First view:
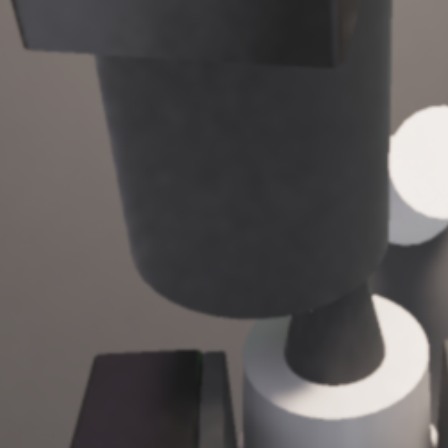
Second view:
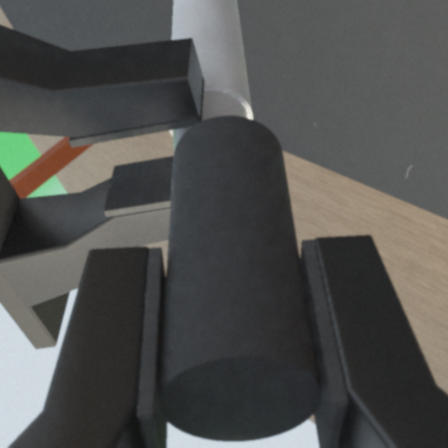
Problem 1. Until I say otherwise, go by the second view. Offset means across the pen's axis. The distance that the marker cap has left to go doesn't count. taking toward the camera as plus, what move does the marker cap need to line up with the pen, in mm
-5.6 mm
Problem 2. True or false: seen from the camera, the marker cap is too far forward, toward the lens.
True
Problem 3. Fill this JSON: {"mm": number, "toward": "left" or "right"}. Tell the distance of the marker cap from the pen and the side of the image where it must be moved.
{"mm": 2.9, "toward": "left"}
